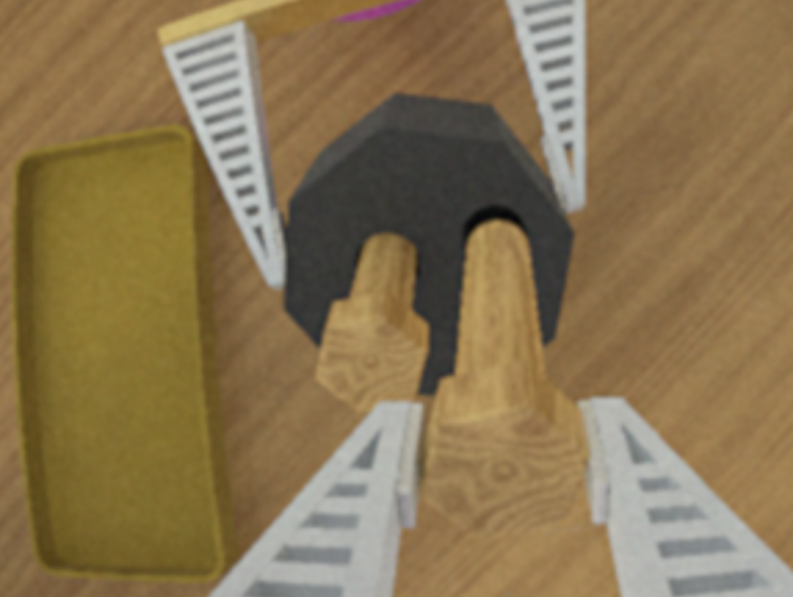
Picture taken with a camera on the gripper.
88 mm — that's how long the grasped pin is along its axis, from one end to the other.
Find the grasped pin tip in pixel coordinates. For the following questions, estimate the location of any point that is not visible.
x=498, y=249
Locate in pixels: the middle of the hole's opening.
x=494, y=236
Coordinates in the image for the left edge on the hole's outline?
x=461, y=242
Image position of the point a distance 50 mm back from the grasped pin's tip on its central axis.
x=499, y=346
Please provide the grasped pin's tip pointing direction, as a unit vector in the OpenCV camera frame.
[-0.05, -0.28, 0.96]
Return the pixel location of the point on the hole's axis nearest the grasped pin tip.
x=499, y=261
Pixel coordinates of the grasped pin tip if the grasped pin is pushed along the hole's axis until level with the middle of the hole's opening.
x=493, y=224
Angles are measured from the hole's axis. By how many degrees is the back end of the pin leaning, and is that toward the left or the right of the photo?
3°, toward the left.
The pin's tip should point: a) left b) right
a
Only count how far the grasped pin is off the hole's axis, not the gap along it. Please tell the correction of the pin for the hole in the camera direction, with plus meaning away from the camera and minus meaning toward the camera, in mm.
+3 mm
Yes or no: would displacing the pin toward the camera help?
No
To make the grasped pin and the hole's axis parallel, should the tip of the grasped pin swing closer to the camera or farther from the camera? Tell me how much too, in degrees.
closer, 2°
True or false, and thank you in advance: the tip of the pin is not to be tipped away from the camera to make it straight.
True
